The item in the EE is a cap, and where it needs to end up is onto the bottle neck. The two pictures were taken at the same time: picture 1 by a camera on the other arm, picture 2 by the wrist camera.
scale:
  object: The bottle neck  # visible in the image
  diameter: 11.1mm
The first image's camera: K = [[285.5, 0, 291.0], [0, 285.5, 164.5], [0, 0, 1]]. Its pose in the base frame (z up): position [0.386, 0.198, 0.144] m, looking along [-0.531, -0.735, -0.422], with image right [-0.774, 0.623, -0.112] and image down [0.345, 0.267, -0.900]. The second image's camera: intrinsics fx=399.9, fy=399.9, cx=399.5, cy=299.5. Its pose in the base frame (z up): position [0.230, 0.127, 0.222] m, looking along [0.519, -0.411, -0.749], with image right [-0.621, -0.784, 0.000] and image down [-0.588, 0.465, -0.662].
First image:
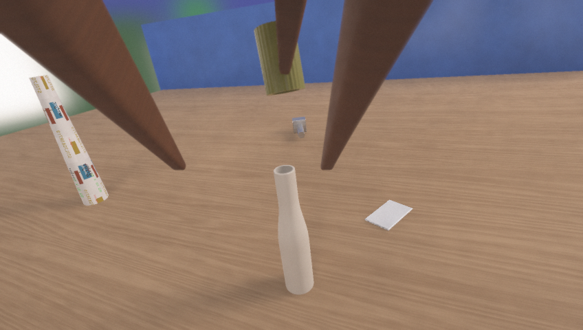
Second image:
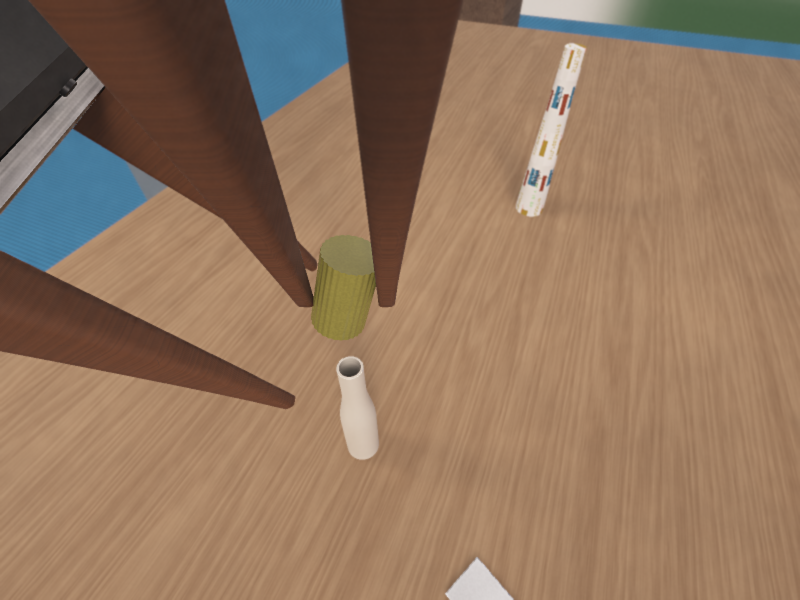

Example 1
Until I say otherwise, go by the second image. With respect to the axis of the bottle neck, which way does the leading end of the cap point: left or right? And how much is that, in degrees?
14.6 degrees left
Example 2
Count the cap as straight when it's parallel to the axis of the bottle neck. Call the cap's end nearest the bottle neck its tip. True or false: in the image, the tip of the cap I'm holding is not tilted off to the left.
False
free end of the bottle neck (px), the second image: [349, 367]
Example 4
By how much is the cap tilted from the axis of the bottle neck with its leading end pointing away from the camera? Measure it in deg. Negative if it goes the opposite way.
-0.8
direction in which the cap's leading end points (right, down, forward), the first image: [0.18, 0.97, 0.19]
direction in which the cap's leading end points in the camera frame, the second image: [-0.24, 0.69, 0.68]
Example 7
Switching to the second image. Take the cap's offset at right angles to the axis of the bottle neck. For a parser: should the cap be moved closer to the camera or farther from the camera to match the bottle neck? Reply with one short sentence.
It should be moved farther from the camera.
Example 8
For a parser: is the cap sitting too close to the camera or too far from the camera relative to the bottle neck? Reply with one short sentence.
It is too close to the camera.
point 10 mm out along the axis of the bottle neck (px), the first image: [281, 151]
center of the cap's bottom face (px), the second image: [338, 319]
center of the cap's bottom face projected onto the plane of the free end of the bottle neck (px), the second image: [349, 379]
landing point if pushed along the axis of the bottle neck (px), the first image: [295, 168]
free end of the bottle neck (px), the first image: [284, 169]
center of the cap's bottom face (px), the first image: [285, 91]
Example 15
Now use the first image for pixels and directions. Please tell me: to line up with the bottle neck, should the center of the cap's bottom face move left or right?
left
